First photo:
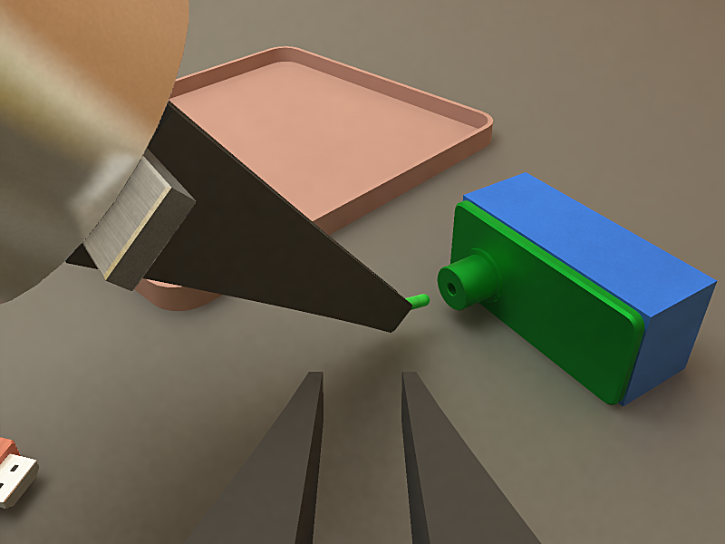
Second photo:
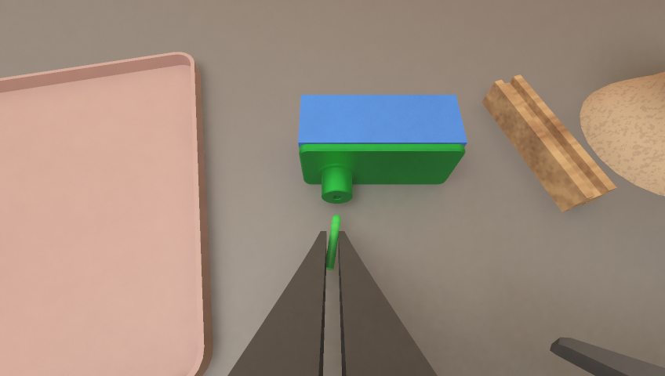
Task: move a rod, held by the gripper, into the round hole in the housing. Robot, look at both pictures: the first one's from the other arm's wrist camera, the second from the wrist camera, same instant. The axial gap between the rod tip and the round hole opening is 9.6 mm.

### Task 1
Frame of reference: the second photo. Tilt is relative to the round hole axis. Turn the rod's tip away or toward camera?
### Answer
toward
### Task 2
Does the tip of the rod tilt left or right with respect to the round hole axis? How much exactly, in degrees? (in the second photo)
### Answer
Right, 8 degrees
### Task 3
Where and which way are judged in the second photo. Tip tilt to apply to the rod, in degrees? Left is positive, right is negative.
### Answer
+8°
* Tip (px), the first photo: [428, 298]
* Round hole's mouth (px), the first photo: [451, 289]
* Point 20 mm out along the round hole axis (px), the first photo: [403, 309]
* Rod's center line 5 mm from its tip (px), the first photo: [415, 302]
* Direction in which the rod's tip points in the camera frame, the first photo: [0.90, -0.21, 0.37]
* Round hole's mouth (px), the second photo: [337, 197]
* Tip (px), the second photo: [337, 215]
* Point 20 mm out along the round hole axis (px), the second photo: [337, 235]
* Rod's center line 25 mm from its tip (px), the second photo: [329, 264]
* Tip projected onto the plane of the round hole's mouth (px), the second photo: [337, 197]
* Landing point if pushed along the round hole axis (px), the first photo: [451, 289]
